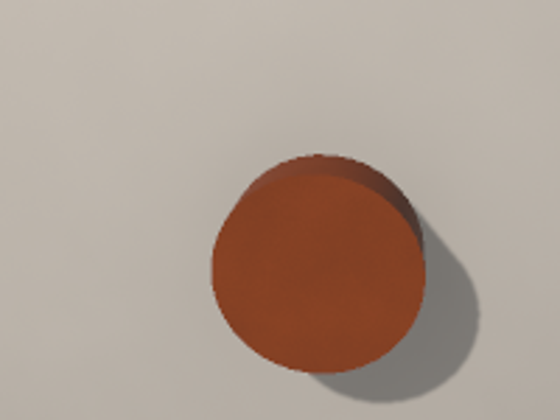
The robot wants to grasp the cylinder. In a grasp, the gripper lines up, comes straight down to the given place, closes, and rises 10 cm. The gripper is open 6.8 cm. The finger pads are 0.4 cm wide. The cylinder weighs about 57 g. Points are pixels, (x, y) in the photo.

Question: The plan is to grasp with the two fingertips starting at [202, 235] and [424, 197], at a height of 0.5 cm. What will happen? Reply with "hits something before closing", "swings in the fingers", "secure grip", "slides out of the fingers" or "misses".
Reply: secure grip
